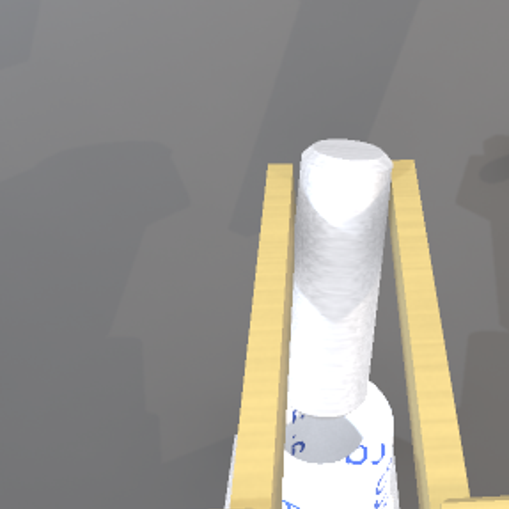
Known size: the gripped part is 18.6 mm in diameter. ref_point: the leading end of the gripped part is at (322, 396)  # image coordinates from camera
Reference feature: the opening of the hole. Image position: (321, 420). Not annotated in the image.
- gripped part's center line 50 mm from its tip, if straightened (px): (330, 185)
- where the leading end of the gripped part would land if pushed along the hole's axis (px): (321, 415)
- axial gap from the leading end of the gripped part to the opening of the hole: 5 mm

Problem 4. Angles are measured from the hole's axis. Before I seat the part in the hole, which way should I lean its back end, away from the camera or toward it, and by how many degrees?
Toward the camera, by 11.7 degrees.

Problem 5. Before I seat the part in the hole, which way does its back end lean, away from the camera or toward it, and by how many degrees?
Away from the camera, by 11.7 degrees.
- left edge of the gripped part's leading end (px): (287, 394)

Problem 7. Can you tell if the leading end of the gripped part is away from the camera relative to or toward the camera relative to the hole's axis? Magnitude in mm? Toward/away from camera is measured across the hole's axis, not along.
away, 1 mm

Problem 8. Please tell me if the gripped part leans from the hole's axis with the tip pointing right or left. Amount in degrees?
left, 3.7 degrees

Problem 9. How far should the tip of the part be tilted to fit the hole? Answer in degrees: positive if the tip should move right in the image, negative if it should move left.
+3.7°

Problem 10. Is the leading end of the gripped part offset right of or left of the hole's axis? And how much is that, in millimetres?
0 mm
